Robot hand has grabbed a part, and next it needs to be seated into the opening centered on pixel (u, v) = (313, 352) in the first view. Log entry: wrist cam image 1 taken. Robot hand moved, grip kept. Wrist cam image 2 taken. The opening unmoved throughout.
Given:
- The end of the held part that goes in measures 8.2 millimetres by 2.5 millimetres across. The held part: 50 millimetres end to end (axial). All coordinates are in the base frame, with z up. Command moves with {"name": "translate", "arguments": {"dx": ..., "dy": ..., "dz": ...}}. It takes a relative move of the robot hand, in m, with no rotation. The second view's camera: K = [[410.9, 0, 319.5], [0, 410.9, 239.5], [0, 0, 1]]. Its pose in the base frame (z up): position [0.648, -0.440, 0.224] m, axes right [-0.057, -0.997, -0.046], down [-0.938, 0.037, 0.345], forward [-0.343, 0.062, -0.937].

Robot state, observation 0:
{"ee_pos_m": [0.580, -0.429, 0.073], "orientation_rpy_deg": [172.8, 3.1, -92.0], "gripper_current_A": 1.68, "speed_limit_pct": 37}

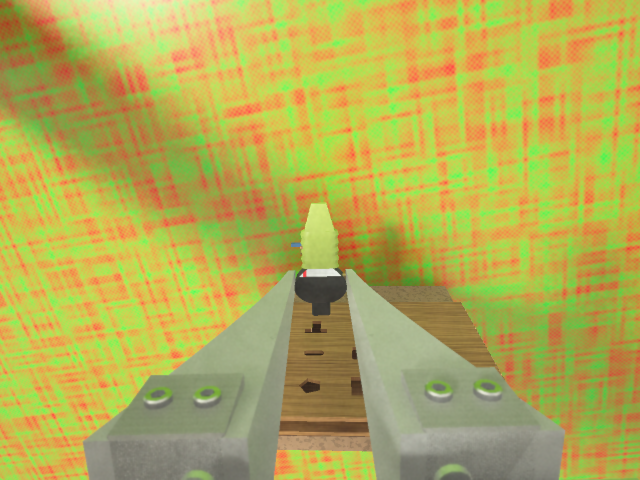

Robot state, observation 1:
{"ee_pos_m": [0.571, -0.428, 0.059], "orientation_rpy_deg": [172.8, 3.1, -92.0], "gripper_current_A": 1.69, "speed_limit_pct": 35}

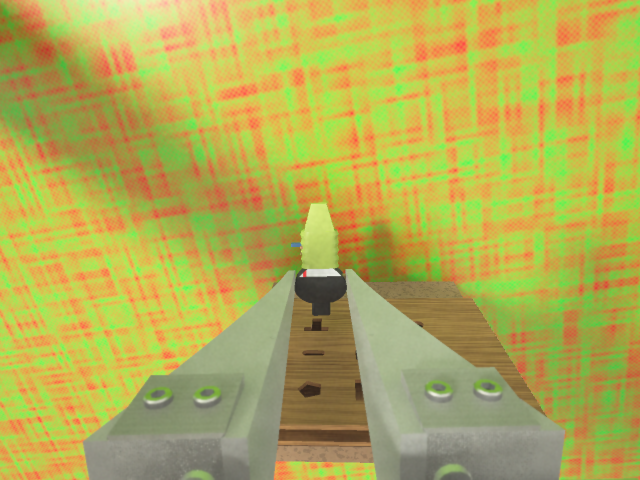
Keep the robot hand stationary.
{"name": "translate", "arguments": {"dx": 0.000, "dy": 0.000, "dz": 0.000}}
